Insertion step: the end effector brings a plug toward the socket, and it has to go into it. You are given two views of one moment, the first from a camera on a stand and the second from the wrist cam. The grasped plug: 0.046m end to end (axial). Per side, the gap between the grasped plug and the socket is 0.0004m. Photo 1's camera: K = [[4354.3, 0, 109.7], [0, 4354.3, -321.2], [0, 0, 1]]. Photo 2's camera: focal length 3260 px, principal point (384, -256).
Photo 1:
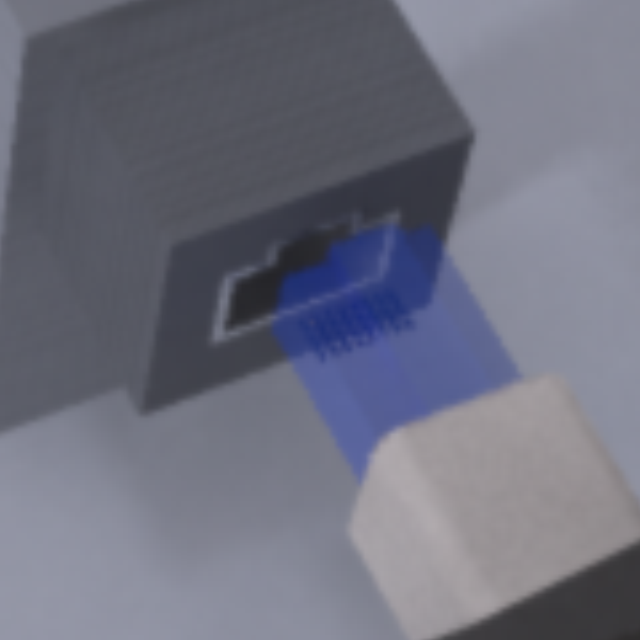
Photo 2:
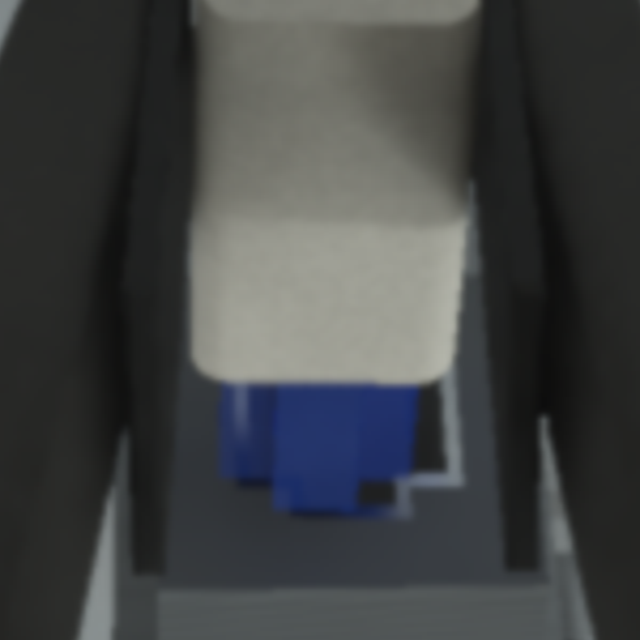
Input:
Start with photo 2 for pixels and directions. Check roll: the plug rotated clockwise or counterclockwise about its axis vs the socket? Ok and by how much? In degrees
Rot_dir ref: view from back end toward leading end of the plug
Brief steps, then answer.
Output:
Across its leading end, its midline runs from (220, 434) to (408, 437)
Matched to the socket, that would run from (220, 437) to (408, 434)
So it's rolled about 2° clockwise
Answer: 2° clockwise
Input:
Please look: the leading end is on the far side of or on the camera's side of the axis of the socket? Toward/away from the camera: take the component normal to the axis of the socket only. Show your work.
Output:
Photo 2: leading end at (314, 436), socket at (346, 425)
Photo 1: leading end at (349, 273), socket at (305, 277)
Let g be the gap along the axis, d the offset away from photo 2's camera, and s the offset to the right in photo 2
s ≈ -2.0 mm
In photo 2 it looks -0.8 mm out along the axis: 0.56 g + 0.83 d + 0.01 s = -0.8
In photo 1 it looks 1.3 mm out along the axis: 0.91 g + 0.38 d - 0.19 s = 1.3
Solving: g = 2.0 mm, d = -2.3 mm
Answer: camera's side
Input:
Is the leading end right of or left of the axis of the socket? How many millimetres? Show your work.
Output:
Leading end at (314, 436), socket at (346, 425)
Gap along the axis ≈ 2.0 mm
Pushed straight in, it lands at (313, 453)
Its miss has a component of 31.4 px left
Scale that way ≈ 16.01 px/mm
Offset = 31.4 / 16.01 = 2.0 mm
Answer: 2.0 mm left
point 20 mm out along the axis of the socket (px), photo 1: (440, 511)
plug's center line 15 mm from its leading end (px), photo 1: (452, 449)
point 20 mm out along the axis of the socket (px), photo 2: (361, 230)
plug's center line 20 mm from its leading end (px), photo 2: (324, 236)
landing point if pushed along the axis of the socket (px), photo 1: (336, 251)
